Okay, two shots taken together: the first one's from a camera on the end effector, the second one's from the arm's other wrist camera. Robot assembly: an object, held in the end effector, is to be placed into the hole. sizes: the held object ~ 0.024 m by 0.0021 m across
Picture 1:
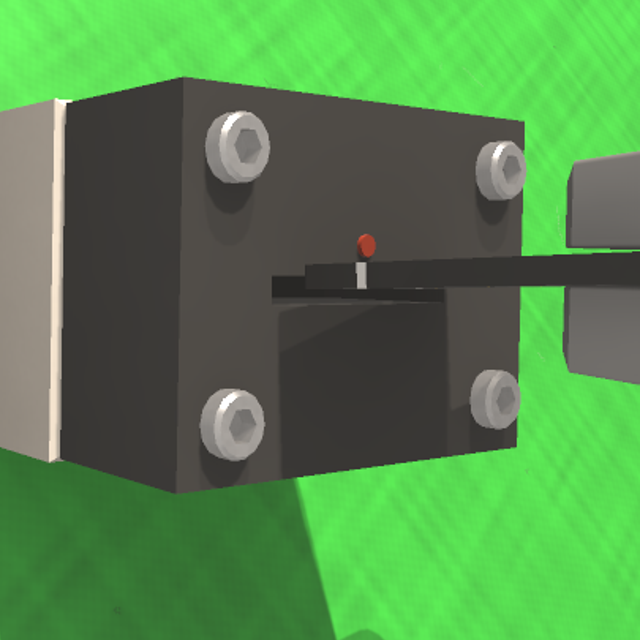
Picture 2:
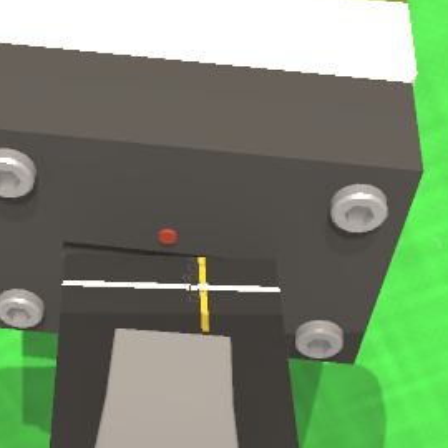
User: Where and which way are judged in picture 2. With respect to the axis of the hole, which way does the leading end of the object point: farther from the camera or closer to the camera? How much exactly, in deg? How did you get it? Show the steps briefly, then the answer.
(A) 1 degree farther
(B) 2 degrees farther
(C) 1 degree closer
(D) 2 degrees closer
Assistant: If it were straight, the object would be seen about 48° from end-on
It's seen about 46° from end-on
Its back end leans 48 - 46 = 2° closer to the camera, so its leading end points farther from the camera
Answer: B

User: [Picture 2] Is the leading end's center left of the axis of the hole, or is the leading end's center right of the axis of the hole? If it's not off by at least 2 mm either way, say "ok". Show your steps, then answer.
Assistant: Leading end at [170, 261], hole at [165, 259]
Gap along the axis ≈ 1.3 mm
Pushed straight in, it lands at [171, 253]
Its miss has a component of 4.5 px right
Scale that way ≈ 8.61 px/mm
Offset = 4.5 / 8.61 = 0.5 mm
Answer: ok

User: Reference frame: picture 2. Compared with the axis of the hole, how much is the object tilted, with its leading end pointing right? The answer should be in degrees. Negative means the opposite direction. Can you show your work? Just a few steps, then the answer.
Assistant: Leading end at [170, 261]
10 mm back along its center line: [171, 327]
If it were straight, that would be at [162, 330]
The difference has a component of 8.6 px right
At about 9.26 px/mm, that's 8.6 / 9.26 = 0.9 mm
Its back end leans asin(0.9 / 10) = 5° that way, so its leading end points left
Answer: -5

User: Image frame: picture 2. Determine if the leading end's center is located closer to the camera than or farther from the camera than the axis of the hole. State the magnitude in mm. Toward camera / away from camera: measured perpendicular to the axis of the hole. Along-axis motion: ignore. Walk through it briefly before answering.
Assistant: Picture 2: leading end at [170, 261], hole at [165, 259]
Picture 1: leading end at [380, 277], hole at [363, 290]
Let g be the gap along the axis, d the offset away from picture 2's camera, and s the offset to the right in picture 2
s ≈ 0.5 mm
In picture 2 it looks 0.1 mm out along the axis: 0.75 g + 0.66 d = 0.1
In picture 1 it looks -1.2 mm across the axis (down is positive): 1.0 d - 0.02 s = -1.2
Solving: g = 1.2 mm, d = -1.2 mm
Answer: Closer, 1.2 mm
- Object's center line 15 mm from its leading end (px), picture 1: [579, 272]
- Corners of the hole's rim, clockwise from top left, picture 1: [272, 275], [444, 276], [443, 302], [271, 306]
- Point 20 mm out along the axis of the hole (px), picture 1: [624, 299]
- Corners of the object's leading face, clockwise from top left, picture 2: [65, 251], [275, 258], [272, 271], [65, 264]
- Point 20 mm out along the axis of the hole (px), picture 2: [149, 403]
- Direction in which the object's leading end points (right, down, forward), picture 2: [0.00, -0.74, 0.68]
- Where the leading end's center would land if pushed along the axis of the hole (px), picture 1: [367, 276]
